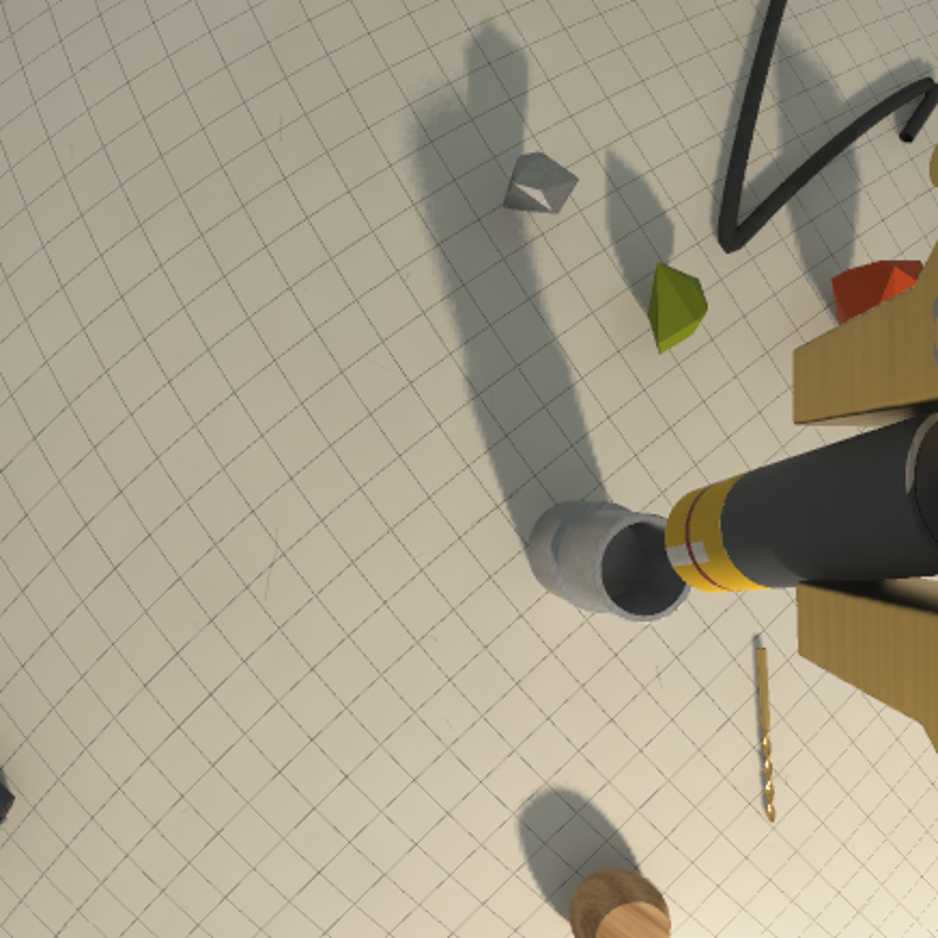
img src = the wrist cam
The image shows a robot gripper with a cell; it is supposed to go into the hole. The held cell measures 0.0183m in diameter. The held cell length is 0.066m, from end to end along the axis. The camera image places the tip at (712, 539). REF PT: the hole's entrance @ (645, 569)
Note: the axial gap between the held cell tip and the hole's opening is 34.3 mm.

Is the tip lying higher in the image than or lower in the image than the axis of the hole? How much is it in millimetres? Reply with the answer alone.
higher, 7.9 mm
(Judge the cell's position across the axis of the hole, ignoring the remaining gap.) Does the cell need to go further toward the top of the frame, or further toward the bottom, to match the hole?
Further toward the bottom
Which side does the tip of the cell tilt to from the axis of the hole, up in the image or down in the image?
down
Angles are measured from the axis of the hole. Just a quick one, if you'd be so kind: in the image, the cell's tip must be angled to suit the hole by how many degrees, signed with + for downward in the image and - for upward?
-8°
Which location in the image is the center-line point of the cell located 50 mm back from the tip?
(889, 504)
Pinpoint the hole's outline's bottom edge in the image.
(637, 615)
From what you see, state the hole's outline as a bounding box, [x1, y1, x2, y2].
[601, 521, 688, 615]
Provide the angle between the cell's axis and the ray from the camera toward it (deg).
26°
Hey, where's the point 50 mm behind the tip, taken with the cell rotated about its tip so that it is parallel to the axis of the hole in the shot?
(885, 560)
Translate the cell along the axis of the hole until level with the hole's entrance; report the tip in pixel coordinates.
(645, 530)
